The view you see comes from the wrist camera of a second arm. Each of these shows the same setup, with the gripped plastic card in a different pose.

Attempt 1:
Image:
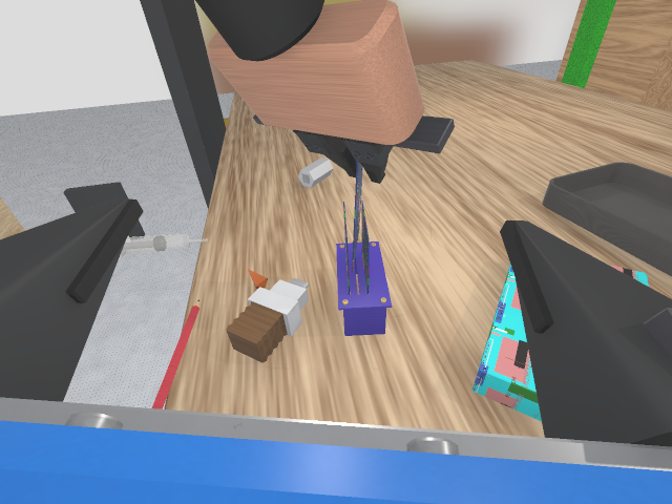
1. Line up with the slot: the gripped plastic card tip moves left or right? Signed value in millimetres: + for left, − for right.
0.0
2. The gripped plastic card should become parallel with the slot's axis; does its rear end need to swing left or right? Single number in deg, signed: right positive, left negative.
-4
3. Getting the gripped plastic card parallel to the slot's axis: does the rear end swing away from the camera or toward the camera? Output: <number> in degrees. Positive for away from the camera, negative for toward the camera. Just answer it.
0

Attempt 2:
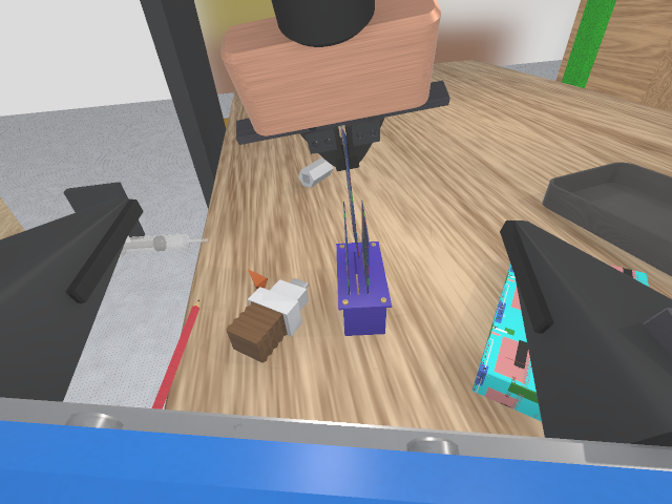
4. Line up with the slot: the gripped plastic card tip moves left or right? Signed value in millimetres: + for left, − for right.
0.1
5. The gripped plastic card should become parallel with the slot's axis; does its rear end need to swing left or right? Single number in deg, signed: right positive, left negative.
5
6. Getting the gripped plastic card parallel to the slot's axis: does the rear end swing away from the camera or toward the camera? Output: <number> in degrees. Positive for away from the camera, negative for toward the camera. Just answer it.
-10

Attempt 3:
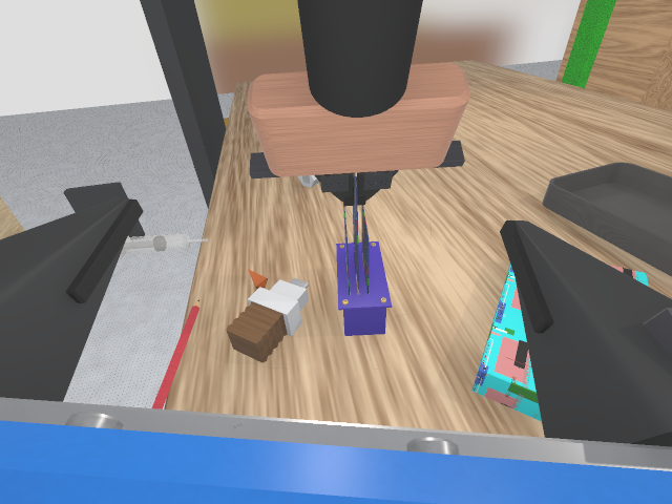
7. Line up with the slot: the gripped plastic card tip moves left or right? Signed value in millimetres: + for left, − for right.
0.0
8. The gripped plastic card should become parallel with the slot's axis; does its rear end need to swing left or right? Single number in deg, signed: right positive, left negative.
0
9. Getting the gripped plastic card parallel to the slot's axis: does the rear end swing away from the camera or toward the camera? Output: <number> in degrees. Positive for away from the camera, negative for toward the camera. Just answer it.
0

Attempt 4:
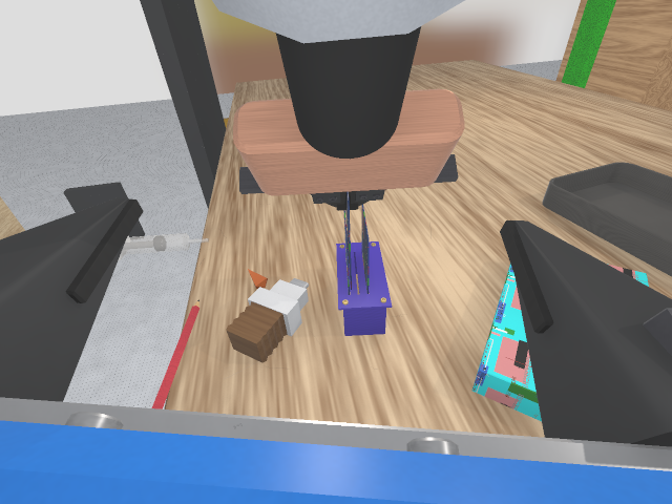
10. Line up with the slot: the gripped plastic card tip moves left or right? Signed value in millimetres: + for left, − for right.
-5.6
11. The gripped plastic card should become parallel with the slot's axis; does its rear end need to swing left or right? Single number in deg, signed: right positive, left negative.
0
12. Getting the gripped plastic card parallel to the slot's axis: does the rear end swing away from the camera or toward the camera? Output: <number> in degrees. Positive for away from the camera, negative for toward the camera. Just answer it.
8

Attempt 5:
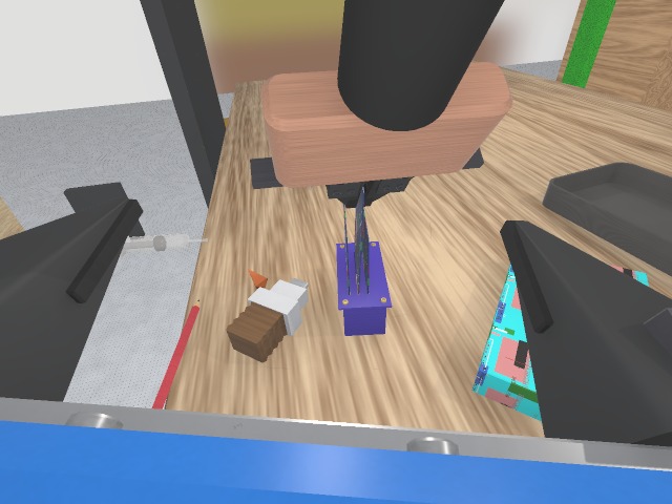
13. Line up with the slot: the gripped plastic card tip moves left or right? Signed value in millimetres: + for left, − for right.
0.3
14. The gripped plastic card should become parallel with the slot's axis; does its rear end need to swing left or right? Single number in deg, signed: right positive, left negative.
-3
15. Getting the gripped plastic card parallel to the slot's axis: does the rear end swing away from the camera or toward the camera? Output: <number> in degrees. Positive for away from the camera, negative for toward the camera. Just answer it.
5

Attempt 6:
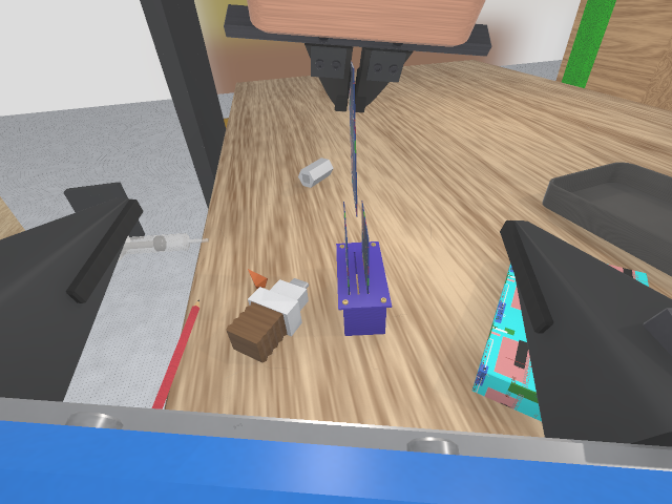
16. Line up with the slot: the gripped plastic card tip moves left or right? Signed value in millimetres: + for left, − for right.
-0.1
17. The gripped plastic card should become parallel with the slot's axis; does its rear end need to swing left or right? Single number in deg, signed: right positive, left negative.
0
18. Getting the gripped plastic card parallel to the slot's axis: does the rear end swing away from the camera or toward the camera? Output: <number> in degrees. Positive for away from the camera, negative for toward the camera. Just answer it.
0
